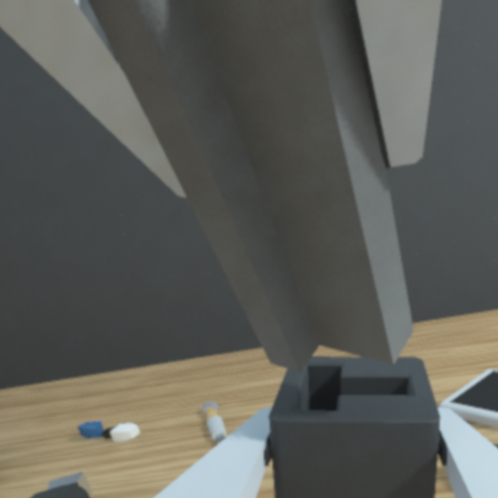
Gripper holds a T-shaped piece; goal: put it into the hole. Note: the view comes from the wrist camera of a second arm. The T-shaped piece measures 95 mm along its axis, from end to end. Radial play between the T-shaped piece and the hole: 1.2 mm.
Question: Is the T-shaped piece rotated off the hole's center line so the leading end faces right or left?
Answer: right
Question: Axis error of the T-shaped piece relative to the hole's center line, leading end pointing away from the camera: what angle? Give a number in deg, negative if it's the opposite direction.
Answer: +25
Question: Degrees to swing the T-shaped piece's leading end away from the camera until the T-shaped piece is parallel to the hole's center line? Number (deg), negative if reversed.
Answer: -25
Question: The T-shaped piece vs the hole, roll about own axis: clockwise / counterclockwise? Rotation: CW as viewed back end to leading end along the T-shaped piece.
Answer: clockwise
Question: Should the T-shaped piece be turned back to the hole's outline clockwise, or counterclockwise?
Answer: counterclockwise
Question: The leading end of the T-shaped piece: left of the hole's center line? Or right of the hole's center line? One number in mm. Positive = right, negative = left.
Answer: -1.8
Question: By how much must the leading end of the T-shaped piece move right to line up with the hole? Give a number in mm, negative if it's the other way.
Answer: +1.8
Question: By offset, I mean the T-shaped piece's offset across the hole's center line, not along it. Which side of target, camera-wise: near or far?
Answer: Near.
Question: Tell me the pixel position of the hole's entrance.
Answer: [355, 383]
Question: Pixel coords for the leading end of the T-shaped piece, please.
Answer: [350, 334]
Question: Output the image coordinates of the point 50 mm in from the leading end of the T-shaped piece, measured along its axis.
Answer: [303, 182]
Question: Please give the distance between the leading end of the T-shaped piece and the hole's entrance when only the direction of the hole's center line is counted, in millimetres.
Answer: 23.9 mm
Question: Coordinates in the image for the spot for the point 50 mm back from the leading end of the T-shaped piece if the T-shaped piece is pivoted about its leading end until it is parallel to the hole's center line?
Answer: [349, 157]
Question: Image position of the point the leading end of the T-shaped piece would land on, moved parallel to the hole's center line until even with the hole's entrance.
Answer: [350, 405]
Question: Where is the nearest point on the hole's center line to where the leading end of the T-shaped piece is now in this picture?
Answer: [355, 319]
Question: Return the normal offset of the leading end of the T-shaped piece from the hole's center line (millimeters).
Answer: 16.3 mm
